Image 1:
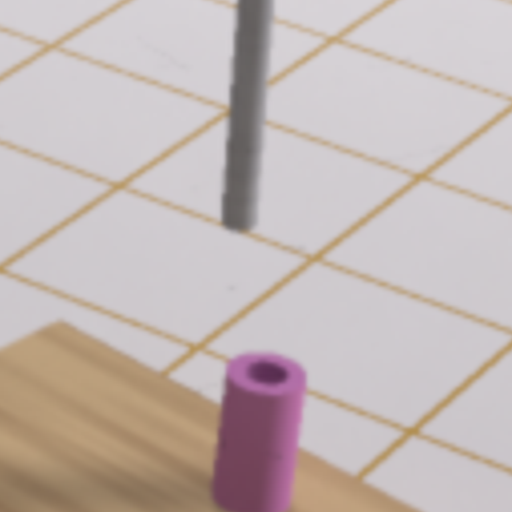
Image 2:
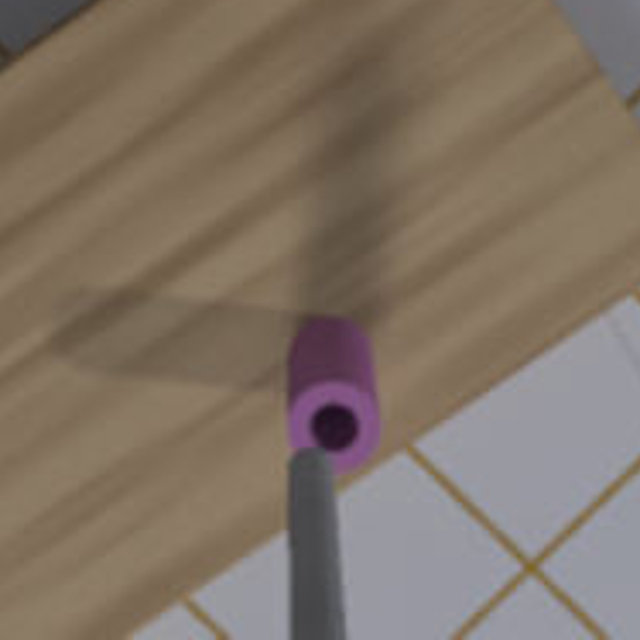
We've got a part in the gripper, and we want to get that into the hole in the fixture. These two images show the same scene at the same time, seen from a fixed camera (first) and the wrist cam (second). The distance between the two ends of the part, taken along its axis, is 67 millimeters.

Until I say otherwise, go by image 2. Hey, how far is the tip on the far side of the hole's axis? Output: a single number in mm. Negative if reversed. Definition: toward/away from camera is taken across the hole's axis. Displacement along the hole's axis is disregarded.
-6.5
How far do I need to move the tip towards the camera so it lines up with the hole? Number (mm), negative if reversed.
-6.5
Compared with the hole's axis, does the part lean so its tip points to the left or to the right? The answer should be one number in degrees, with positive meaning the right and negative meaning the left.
-1
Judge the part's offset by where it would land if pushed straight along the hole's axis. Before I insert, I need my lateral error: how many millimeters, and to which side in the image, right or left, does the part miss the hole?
2.3 mm, left
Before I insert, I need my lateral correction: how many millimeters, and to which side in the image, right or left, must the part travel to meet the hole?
2.3 mm, right
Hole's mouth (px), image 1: (266, 372)
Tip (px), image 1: (238, 224)
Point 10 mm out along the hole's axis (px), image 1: (276, 298)
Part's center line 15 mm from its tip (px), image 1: (247, 106)
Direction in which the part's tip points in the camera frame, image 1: [-0.01, 0.89, 0.46]
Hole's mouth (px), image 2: (334, 427)
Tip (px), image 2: (310, 468)
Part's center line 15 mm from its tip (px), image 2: (314, 552)
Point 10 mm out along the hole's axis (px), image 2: (336, 475)
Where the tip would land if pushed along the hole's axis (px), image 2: (308, 366)
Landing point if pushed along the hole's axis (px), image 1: (219, 386)
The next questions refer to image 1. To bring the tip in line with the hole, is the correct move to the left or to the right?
Right
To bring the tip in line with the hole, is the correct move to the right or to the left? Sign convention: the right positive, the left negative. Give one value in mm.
5.2
